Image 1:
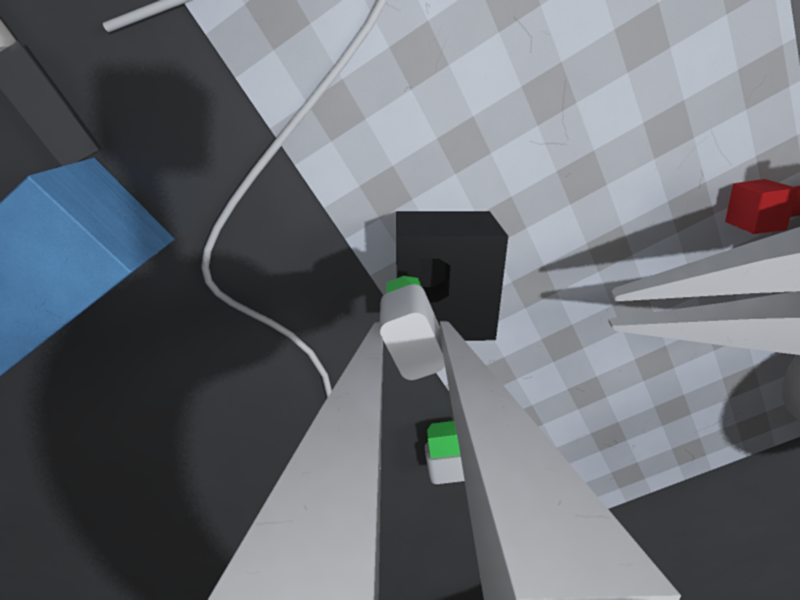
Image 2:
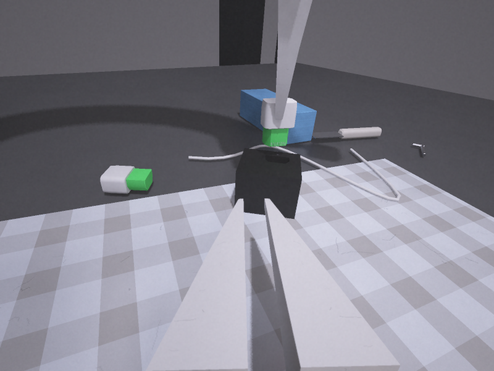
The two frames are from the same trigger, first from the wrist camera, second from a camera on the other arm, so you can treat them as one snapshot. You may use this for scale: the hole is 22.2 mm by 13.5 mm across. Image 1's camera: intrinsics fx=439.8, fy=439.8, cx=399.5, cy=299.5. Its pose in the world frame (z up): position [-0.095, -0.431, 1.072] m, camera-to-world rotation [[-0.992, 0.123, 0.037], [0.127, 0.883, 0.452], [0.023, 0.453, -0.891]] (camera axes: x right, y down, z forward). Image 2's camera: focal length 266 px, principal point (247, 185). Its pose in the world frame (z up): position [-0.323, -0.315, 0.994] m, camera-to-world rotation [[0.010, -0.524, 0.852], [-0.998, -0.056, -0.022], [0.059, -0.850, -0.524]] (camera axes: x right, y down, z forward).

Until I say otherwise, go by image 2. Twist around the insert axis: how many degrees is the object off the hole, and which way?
23°, counterclockwise
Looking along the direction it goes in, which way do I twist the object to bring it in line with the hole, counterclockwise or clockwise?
Twist it 23° clockwise.
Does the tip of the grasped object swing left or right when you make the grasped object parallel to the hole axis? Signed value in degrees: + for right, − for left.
-1
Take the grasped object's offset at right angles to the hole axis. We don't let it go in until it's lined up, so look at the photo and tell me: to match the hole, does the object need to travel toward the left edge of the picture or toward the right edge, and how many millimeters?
Toward the right edge, 3 mm
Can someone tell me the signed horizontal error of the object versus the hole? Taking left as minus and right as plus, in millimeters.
-3 mm
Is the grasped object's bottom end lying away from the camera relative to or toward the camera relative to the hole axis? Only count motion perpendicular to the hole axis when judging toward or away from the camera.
Away
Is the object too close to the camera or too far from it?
Too far
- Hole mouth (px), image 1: (434, 281)
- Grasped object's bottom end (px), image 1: (410, 297)
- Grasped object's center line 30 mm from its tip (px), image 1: (412, 334)
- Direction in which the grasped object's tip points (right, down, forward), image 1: [-0.01, -0.47, 0.88]
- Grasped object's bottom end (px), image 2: (275, 143)
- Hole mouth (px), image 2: (277, 159)
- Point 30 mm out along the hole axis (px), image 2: (281, 127)
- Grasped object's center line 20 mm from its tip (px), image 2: (277, 122)
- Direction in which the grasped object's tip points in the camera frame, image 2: [-0.04, 0.86, 0.51]
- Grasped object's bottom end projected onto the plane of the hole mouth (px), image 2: (274, 153)
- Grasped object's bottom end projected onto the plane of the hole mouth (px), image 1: (409, 287)
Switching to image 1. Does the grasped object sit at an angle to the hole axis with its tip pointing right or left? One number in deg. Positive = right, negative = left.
1
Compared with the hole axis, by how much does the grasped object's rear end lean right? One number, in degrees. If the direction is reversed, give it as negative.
-1
